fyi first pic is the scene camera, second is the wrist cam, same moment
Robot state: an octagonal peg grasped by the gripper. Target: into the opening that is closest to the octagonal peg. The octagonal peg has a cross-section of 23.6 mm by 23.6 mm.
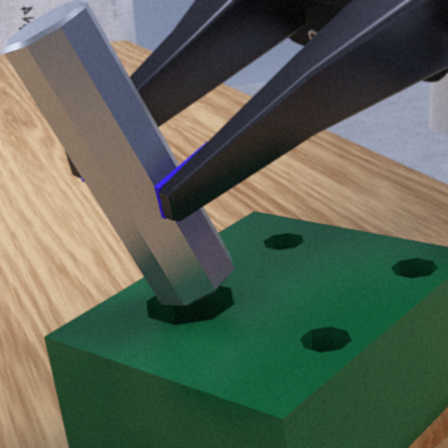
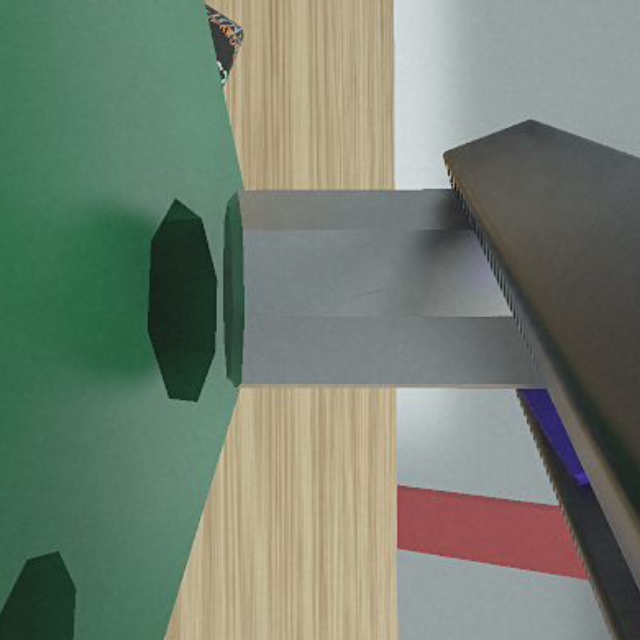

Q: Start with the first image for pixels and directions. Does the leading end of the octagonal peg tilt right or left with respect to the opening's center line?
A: Right
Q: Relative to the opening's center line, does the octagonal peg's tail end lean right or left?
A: Left
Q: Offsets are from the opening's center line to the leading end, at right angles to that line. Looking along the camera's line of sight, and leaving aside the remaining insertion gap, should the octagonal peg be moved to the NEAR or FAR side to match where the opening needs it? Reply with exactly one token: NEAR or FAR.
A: FAR
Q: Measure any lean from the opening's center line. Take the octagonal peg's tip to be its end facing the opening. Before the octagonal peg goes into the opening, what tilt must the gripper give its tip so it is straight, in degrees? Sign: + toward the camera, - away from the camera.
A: +2°
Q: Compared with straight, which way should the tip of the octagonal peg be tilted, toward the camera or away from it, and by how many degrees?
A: Toward the camera, 2°
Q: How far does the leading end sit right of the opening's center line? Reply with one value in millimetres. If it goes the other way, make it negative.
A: 3.1
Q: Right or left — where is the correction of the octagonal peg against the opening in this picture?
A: Left
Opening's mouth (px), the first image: [190, 302]
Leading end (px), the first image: [197, 282]
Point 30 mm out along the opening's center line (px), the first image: [176, 208]
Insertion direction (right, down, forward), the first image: [0.13, 0.90, 0.42]
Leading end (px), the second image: [227, 291]
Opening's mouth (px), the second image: [186, 301]
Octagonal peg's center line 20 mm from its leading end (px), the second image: [387, 290]
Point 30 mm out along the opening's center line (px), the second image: [424, 295]
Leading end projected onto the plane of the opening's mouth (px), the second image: [178, 292]
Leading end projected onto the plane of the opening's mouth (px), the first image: [200, 301]
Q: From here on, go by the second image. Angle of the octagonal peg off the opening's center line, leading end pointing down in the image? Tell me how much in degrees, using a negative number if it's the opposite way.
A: -2
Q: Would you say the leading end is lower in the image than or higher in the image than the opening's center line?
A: Higher
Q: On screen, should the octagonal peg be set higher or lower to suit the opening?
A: lower
